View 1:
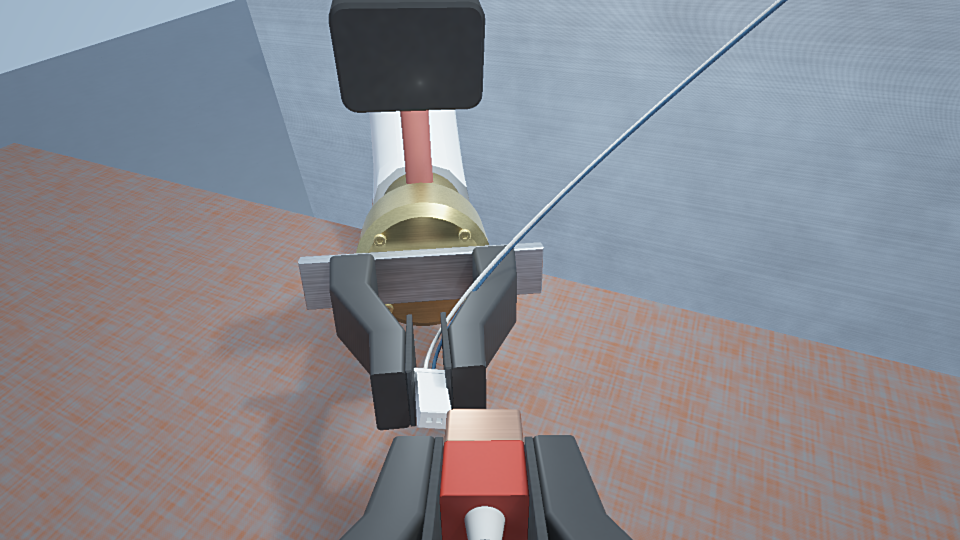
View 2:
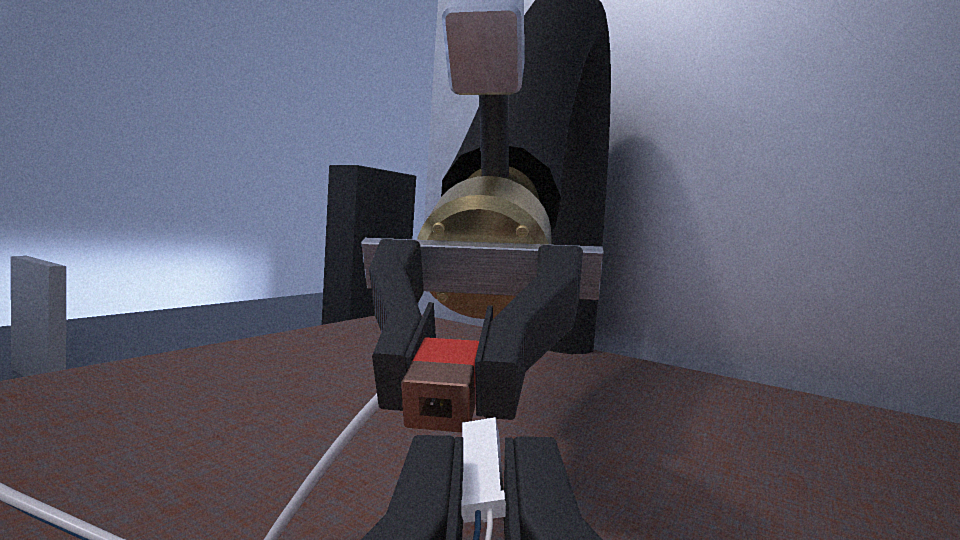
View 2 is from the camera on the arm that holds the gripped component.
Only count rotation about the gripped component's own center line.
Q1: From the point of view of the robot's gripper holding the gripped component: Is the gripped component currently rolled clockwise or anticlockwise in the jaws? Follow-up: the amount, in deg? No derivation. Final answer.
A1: Anticlockwise, 11°

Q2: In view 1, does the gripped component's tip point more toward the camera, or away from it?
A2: Toward

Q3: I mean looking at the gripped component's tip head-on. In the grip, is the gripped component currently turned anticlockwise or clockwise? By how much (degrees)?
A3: Clockwise, 11°

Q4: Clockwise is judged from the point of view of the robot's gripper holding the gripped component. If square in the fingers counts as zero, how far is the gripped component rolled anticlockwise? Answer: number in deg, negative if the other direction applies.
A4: 11

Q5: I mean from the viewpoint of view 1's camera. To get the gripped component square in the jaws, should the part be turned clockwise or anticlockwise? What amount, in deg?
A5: Anticlockwise, 11°
